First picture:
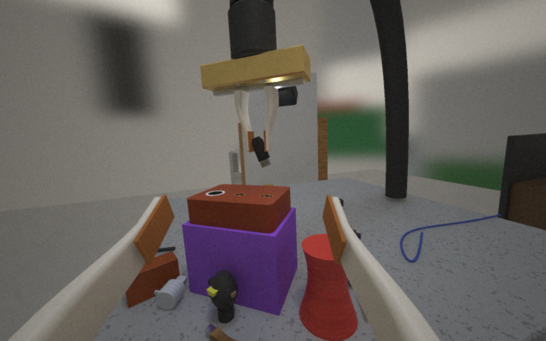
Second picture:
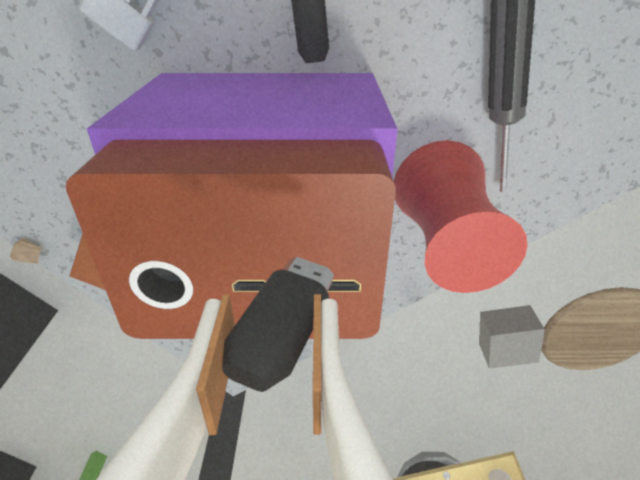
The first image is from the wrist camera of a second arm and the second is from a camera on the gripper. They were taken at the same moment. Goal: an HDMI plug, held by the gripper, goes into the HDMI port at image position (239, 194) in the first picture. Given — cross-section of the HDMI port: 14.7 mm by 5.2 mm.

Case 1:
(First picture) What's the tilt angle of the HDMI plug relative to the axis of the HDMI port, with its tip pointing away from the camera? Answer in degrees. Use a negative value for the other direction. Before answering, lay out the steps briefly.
If it were straight, the HDMI plug would be seen about 82° from end-on
It's seen about 89° from end-on
Its back end leans 89 - 82 = 7° away from the camera, so its tip points towards the camera
Answer: -7
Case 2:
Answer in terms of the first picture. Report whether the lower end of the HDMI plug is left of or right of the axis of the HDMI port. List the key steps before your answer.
Tip at [266, 165], HDMI port at [239, 194]
Gap along the axis ≈ 31.3 mm
Pushed straight in, it lands at [268, 188]
Its miss has a component of 28.7 px right
Scale that way ≈ 0.76 px/mm
Offset = 28.7 / 0.76 = 37.8 mm
Answer: right
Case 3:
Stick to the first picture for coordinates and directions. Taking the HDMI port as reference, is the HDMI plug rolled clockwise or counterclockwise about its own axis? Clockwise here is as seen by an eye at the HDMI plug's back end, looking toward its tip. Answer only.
clockwise
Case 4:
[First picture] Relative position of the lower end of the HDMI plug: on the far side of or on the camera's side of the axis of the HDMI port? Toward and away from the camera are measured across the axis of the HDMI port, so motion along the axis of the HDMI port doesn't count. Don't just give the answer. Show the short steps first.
The first picture: tip at [266, 165], HDMI port at [239, 194]
The second picture: tip at [311, 267], HDMI port at [251, 285]
Let g be the gap along the axis, d the offset away from the first picture's camera, and s the offset to the right in the first picture
s ≈ 37.6 mm
In the first picture it looks 34.7 mm out along the axis: 0.97 g + 0.26 d - 0.02 s = 34.7
In the second picture it looks -8.6 mm out along the axis: 0.67 g - 0.57 d - 0.48 s = -8.6
Solving: g = 31.2 mm, d = 20.1 mm
Answer: far side
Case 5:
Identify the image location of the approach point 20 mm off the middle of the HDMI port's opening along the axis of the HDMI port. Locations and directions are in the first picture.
[238, 178]
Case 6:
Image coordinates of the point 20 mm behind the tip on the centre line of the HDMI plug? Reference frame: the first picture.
[261, 152]
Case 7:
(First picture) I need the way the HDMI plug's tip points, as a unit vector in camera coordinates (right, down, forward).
[0.38, 0.93, 0.04]
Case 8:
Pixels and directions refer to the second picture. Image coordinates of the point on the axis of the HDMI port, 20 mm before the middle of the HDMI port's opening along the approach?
[244, 321]
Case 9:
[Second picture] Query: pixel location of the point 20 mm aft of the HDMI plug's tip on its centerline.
[283, 313]
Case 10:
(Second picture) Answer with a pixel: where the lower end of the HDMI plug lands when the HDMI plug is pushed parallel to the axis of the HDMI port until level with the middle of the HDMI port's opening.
[313, 212]
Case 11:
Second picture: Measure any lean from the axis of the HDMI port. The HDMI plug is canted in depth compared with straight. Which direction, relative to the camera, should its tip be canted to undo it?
Away from the camera
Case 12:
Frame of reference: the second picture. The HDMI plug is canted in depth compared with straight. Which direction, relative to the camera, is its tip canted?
Toward the camera
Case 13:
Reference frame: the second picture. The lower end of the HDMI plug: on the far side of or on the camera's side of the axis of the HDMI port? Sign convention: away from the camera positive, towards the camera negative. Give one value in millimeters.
-37.9
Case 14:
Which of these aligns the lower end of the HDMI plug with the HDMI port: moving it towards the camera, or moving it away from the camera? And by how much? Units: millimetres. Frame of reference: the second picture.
37.9 mm away
